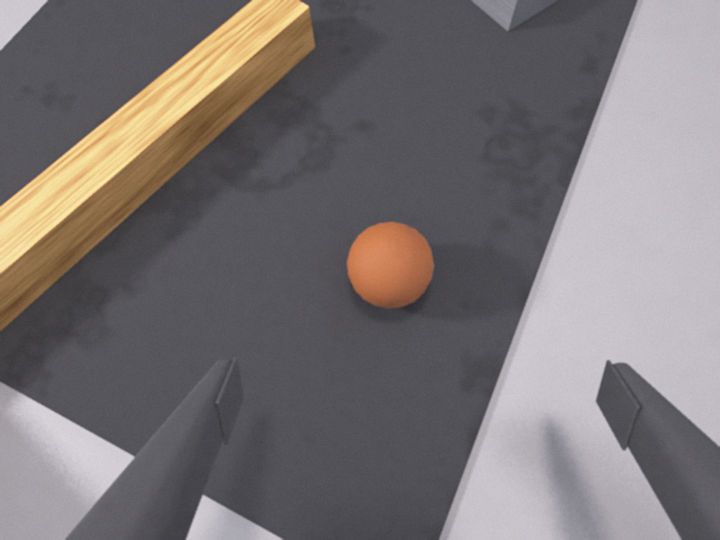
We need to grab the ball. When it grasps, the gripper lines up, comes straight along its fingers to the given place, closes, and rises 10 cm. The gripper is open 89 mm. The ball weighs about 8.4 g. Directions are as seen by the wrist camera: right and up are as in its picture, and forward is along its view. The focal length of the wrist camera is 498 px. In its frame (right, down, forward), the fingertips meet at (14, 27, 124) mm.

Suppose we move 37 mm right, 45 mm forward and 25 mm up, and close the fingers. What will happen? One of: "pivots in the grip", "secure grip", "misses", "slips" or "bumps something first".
bumps something first

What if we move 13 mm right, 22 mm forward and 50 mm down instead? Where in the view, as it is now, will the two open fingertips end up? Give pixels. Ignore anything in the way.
(303, 530) and (610, 536)

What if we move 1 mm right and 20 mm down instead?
(245, 455) and (605, 461)

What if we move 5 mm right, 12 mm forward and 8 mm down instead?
(268, 396) and (595, 400)

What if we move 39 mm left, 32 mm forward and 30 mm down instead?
(141, 449) and (423, 453)

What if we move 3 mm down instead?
(240, 388) and (600, 392)

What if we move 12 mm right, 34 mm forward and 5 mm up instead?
(303, 338) and (586, 340)
